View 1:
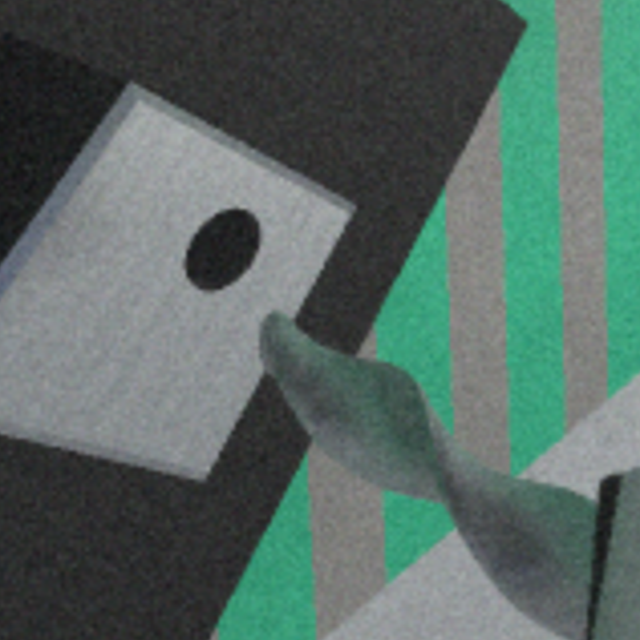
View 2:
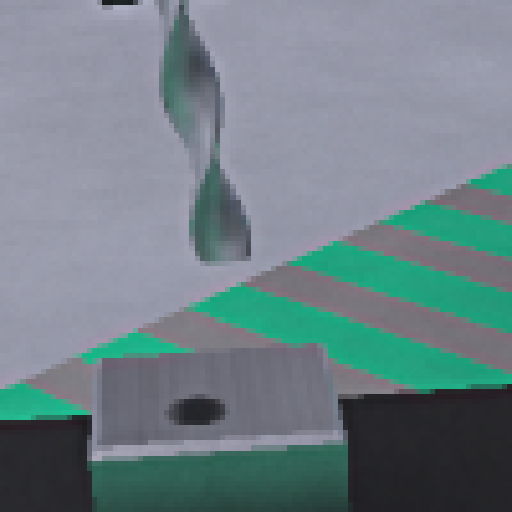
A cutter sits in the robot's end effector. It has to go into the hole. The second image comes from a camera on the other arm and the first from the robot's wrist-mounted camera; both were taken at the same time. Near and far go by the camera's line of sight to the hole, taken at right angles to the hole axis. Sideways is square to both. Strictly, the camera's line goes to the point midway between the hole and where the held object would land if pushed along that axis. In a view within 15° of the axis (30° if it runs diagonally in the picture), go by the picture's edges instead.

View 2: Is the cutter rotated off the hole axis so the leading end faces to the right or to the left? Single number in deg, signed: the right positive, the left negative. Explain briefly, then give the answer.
Leading end at (225, 258)
30 mm back along its center line: (177, 29)
If it were straight, that would be at (210, 29)
The difference has a component of 33.7 px to the left
At about 8.21 px/mm, that's 33.7 / 8.21 = 4.1 mm
Its tail end leans asin(4.1 / 30) = 8° that way, so its leading end points to the right
Answer: 8
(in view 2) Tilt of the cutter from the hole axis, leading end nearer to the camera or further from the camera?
nearer
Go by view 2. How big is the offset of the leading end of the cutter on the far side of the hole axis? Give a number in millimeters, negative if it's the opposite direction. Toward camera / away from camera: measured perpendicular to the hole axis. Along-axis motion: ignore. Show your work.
View 2: leading end at (225, 258), hole at (196, 411)
View 1: leading end at (278, 345), hole at (224, 249)
Let g be the gap along the axis, d the offset away from view 2's camera, and s the offset to the right in view 2
s ≈ 5.0 mm
In view 2 it looks 19.0 mm out along the axis: 0.89 g + 0.45 d - 0.01 s = 19.0
In view 1 it looks 4.3 mm across the axis (down is positive): 1.0 d + 0.04 s = 4.3
Solving: g = 19.3 mm, d = 4.1 mm
Answer: 4.1
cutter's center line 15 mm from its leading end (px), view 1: (402, 437)
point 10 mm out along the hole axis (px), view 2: (191, 340)
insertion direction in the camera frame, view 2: [0.07, 0.93, 0.37]
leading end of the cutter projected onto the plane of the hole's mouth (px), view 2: (234, 394)
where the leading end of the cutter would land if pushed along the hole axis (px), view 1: (159, 274)
